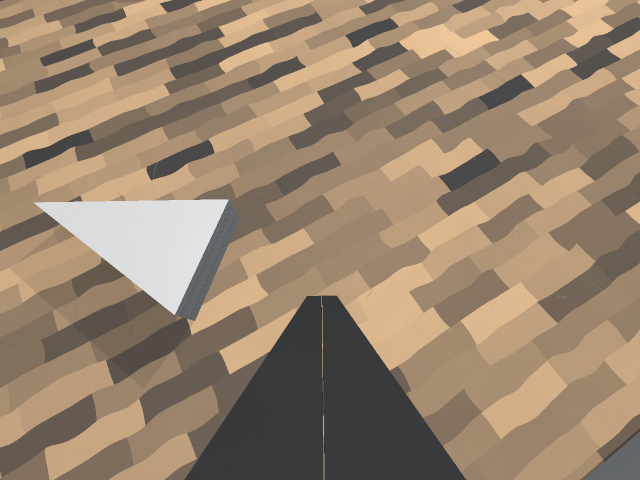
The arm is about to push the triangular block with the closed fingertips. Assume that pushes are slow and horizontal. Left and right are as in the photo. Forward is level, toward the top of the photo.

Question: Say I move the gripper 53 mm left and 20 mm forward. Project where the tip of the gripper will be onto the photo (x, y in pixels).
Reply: (190, 255)

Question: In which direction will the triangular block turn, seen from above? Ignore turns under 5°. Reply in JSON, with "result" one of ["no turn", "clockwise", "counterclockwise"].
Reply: {"result": "no turn"}

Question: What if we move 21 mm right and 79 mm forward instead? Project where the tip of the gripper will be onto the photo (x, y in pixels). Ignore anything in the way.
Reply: (364, 138)

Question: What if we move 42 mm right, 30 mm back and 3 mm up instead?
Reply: (446, 394)

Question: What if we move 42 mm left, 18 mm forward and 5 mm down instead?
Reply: (221, 265)
